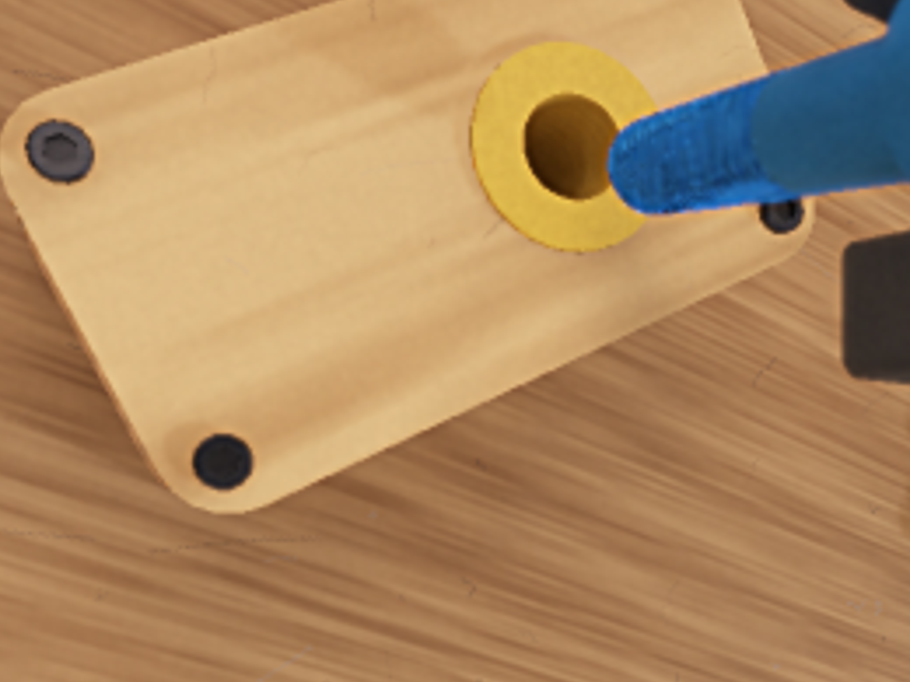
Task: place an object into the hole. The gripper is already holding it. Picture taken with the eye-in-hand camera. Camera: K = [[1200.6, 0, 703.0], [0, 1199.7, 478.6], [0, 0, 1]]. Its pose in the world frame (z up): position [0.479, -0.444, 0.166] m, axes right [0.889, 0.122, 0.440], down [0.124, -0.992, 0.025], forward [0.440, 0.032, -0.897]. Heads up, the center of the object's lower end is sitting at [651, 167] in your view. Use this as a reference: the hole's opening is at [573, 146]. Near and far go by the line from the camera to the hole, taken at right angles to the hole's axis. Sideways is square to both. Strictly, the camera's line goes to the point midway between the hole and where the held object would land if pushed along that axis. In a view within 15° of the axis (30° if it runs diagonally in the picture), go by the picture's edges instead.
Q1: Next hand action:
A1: Swing the object's rear end 5° up in the image and 6° away from the camera, pivoting on its tip. Shift the object 5.7 mm up in the image and 1.6 mm towards the camera. Then push it straight in.
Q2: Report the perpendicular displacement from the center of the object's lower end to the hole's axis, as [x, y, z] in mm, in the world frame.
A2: [-4.9, 3.3, 0.0]
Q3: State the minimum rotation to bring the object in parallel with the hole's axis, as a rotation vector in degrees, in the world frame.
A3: [-7, 1, 0]
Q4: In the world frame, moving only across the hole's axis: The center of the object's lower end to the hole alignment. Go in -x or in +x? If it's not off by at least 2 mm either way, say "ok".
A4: -x
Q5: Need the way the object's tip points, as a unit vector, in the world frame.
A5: [0.02, 0.13, -0.99]
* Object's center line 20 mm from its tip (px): [735, 147]
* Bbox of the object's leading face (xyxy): [607, 118, 694, 215]
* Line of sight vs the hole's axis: 24°
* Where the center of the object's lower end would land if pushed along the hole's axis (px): [612, 187]
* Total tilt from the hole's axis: 7°
